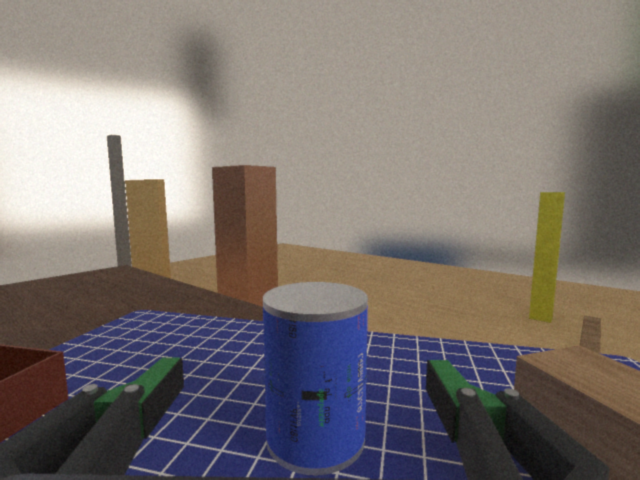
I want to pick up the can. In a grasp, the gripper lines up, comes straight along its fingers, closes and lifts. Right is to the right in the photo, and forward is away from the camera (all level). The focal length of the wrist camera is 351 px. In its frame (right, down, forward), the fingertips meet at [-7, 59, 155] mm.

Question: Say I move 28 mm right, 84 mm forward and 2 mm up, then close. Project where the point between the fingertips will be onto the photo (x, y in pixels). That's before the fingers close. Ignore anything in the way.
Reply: [350, 305]

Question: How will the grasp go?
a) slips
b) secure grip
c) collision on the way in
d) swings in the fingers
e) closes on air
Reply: c
